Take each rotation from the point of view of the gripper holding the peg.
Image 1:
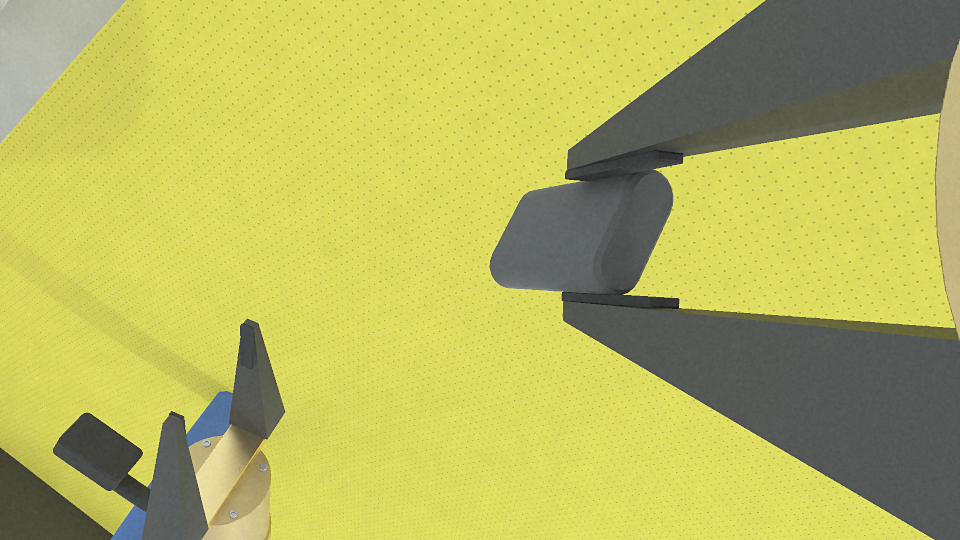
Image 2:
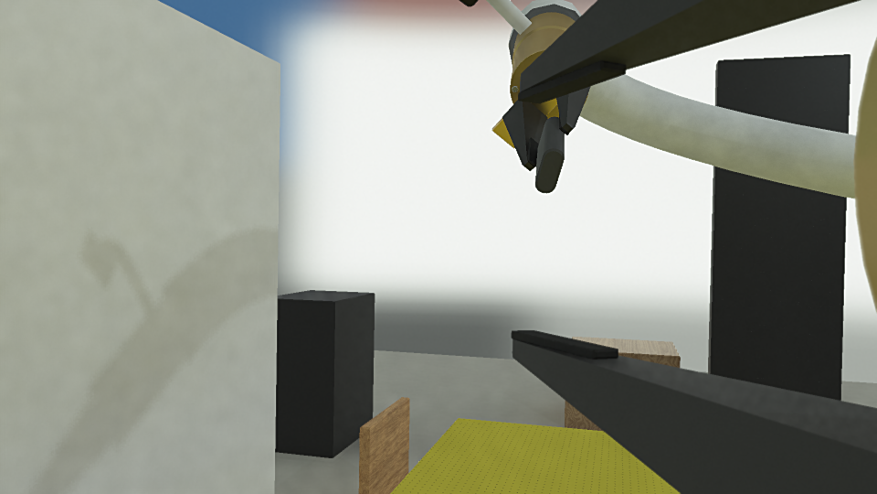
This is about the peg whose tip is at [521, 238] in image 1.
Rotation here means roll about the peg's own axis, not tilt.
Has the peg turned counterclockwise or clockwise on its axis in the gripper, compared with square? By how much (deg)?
clockwise, 28°
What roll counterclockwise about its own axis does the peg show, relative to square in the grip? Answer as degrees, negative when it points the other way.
-28
